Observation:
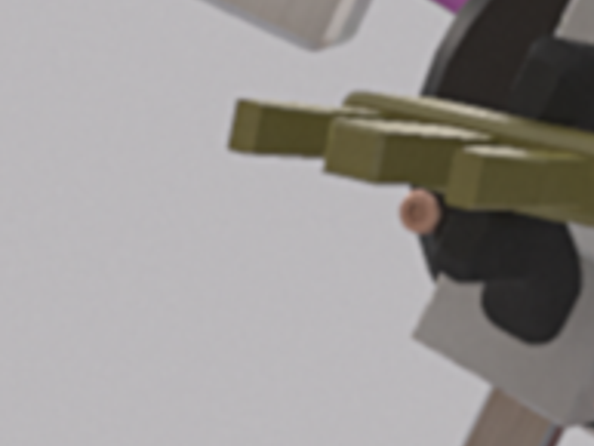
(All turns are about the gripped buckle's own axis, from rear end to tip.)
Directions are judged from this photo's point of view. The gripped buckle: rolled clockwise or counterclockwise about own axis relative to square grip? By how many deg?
Counterclockwise, 15°
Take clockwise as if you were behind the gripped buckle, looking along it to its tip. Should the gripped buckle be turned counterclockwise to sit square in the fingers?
Yes
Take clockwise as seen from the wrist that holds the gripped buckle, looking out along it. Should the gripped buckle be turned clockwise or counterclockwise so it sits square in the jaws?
Counterclockwise
